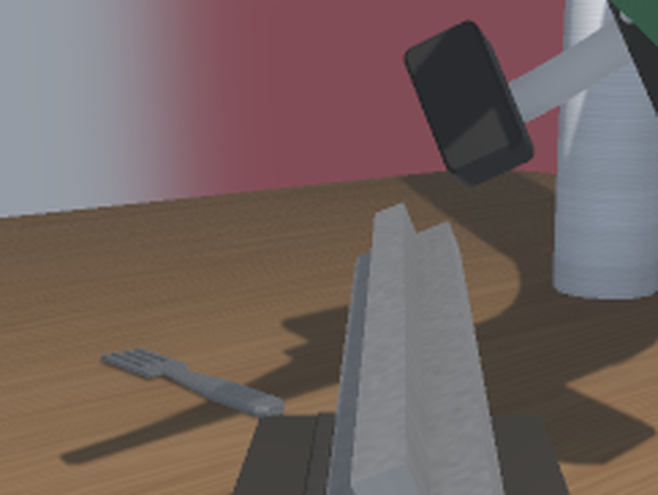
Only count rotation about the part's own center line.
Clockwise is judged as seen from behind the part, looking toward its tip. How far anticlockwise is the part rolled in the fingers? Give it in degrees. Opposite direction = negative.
22

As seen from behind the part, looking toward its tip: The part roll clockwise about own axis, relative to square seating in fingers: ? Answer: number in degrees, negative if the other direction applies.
-22

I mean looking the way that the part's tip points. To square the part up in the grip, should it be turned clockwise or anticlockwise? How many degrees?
clockwise, 22 degrees
